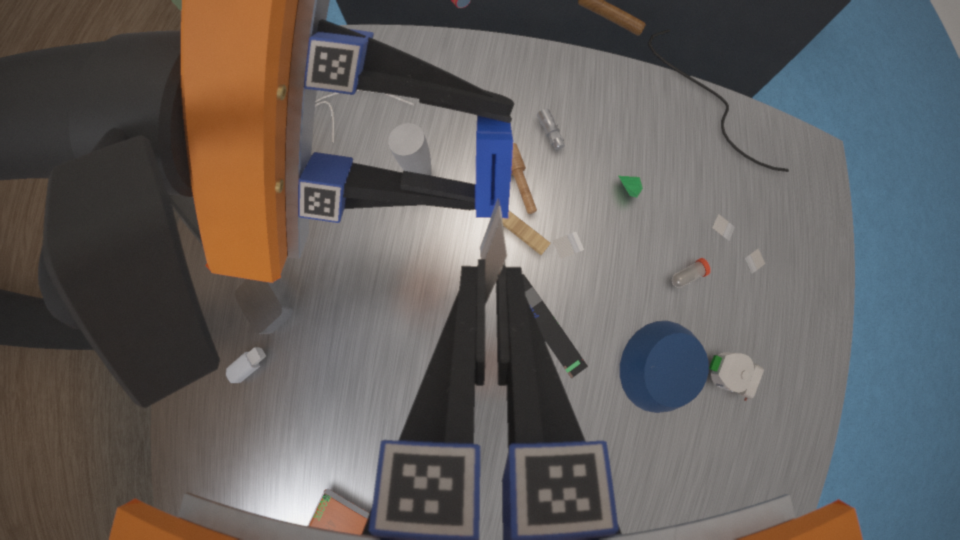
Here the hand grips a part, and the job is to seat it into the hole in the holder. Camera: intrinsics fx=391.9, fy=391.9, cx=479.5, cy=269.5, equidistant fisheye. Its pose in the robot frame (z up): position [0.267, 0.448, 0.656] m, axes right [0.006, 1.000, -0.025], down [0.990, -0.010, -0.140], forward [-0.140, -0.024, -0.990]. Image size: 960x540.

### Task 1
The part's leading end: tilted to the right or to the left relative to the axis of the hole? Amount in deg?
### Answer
left, 3°
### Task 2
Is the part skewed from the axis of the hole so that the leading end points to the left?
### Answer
yes
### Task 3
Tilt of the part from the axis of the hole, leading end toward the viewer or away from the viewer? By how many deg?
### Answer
0°
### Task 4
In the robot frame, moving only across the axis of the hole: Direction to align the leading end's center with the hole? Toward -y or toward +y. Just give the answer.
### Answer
+y
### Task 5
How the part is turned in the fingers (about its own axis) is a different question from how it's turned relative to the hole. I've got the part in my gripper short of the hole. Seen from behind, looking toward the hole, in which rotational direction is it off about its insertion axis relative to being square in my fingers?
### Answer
Clockwise
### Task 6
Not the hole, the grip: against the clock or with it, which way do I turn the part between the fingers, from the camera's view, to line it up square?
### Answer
against
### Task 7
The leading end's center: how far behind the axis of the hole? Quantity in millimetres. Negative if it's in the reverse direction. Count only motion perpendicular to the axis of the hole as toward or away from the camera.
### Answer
4.8
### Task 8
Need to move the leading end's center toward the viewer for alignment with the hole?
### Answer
yes
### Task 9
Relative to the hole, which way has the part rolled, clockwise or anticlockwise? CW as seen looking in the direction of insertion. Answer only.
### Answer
clockwise
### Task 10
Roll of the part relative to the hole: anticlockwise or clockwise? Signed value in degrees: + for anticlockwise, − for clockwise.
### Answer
-15
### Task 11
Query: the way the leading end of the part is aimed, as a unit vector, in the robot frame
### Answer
[-0.78, -0.06, -0.62]
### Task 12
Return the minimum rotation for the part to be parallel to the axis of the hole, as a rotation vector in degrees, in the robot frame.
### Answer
[2, 0, -3]
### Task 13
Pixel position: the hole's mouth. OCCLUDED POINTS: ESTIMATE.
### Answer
[493, 181]
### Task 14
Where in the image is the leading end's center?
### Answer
[488, 223]
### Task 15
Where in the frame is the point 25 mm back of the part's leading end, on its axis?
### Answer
[495, 282]
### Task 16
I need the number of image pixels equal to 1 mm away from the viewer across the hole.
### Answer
2.6
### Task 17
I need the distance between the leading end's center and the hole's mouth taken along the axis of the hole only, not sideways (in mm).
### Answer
17.2 mm
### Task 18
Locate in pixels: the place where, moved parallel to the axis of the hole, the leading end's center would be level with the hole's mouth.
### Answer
[488, 193]
